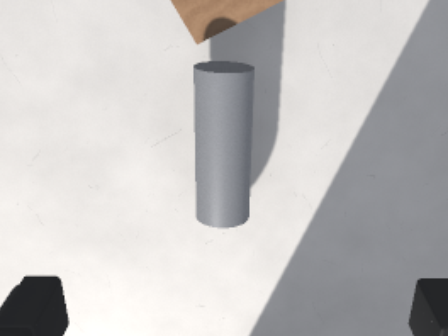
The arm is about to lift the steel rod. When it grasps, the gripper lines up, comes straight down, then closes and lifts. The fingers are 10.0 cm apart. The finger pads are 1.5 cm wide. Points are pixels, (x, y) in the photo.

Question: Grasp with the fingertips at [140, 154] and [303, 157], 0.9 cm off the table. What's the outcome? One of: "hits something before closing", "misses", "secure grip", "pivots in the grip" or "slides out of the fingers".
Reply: secure grip
